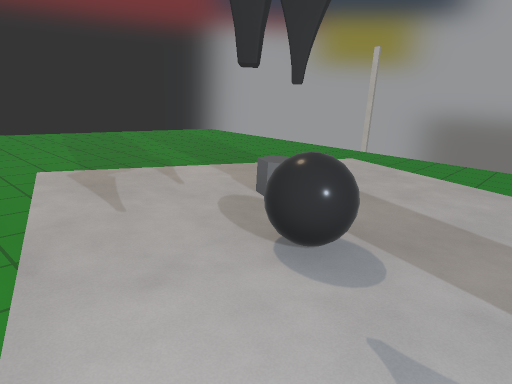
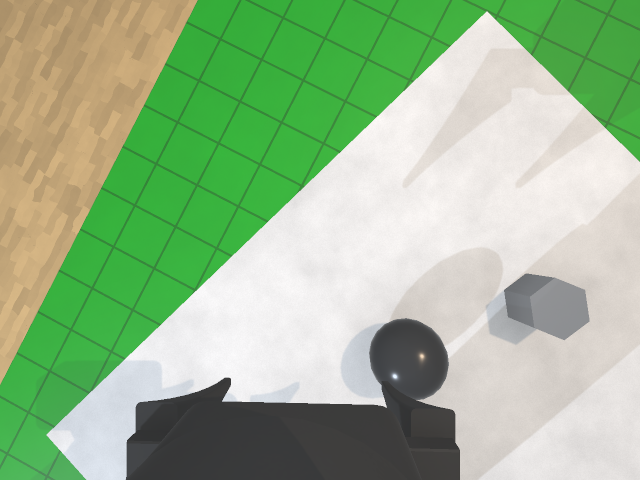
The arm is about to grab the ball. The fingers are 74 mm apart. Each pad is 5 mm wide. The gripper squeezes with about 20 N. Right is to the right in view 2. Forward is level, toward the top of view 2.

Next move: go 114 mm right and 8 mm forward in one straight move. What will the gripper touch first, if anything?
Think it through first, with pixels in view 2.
Path of the gripper's tip: (305, 383) to (541, 369)
Height above the table: 84 mm to 84 mm
Nothing is in the way.
Answer: Nothing
